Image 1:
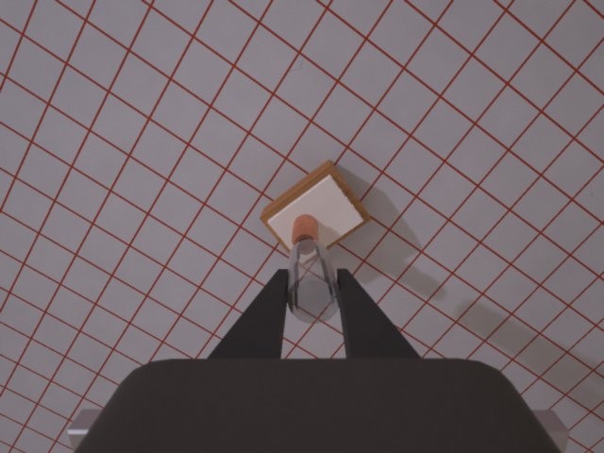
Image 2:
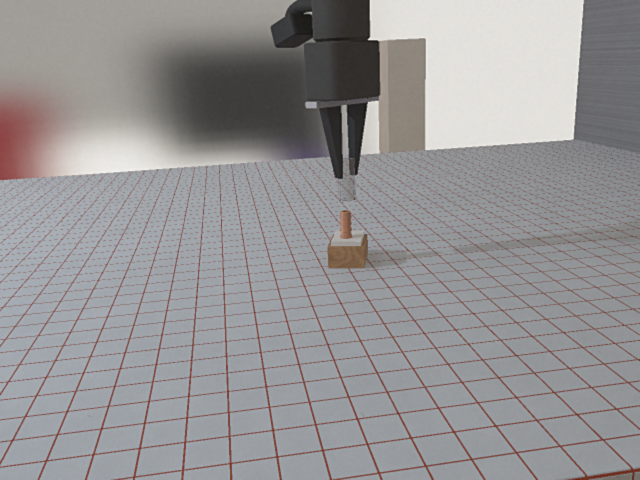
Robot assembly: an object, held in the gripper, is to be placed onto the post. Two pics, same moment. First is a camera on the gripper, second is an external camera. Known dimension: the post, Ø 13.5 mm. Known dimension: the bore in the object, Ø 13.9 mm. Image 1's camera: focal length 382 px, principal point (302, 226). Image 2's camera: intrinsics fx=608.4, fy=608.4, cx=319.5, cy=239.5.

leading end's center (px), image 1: (308, 258)
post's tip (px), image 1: (304, 244)
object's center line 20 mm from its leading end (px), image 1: (311, 274)
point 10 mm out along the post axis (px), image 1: (304, 252)
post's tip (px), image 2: (345, 211)
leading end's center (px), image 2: (347, 199)
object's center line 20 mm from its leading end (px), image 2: (346, 180)
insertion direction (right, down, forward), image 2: [0.05, 0.96, 0.29]
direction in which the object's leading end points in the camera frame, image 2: [0.06, 0.98, 0.21]
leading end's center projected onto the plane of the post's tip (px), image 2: (347, 211)
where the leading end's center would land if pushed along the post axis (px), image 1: (309, 248)

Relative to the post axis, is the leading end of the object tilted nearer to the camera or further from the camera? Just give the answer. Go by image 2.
nearer

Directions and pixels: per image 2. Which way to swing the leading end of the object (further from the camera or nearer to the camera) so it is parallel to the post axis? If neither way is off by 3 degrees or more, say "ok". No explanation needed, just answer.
further

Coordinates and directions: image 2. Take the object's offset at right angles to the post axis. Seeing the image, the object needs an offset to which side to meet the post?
The left

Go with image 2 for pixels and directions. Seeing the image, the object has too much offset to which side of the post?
The right

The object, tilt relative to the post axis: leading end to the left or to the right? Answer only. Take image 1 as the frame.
left

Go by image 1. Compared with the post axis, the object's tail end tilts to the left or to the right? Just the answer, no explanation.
right
